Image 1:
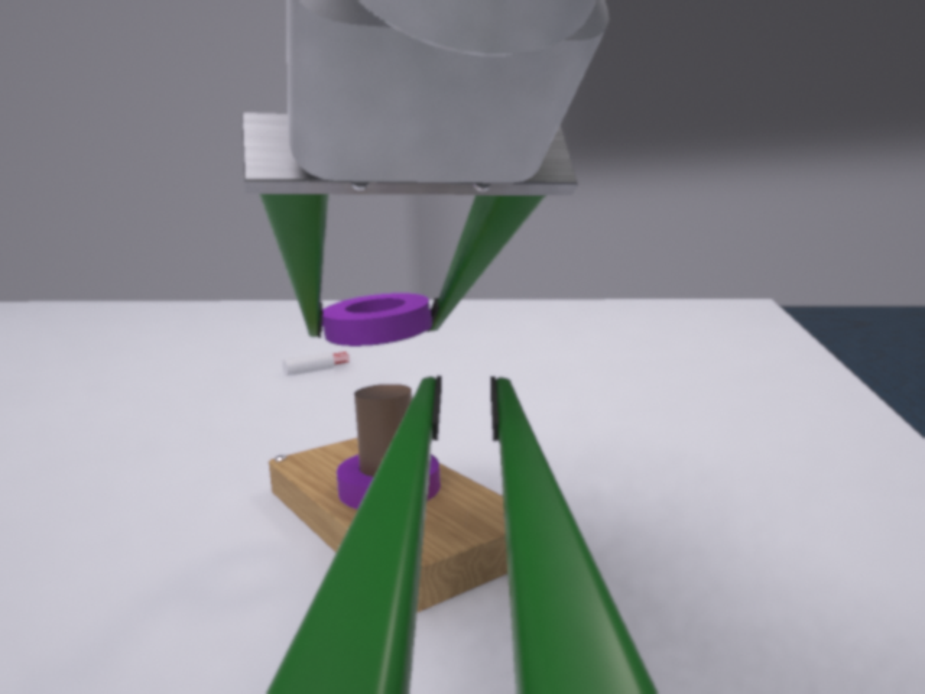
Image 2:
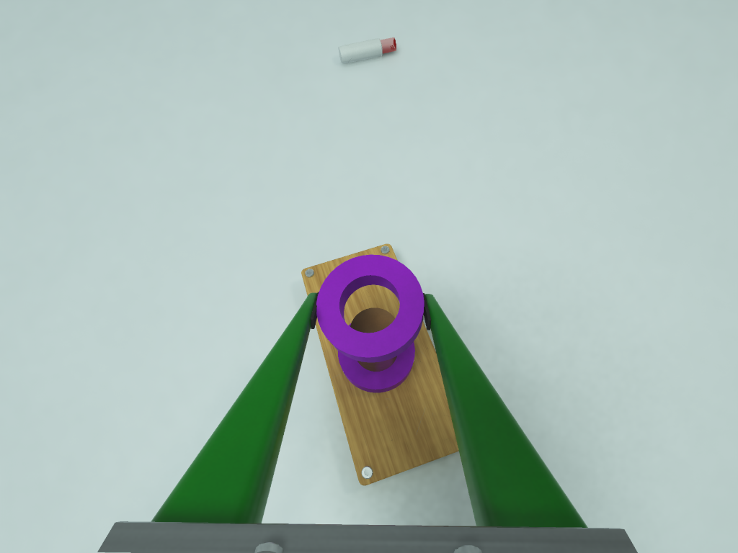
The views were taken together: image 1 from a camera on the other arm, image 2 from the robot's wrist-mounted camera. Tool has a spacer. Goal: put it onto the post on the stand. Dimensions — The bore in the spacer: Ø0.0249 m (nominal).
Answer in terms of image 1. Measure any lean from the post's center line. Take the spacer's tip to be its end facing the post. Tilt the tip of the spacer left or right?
Left

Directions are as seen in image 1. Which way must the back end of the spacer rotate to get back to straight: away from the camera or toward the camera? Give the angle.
Away from the camera, 4°

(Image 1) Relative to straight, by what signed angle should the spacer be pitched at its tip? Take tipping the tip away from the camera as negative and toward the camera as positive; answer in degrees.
+4°

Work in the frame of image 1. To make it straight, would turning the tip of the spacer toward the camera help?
Yes
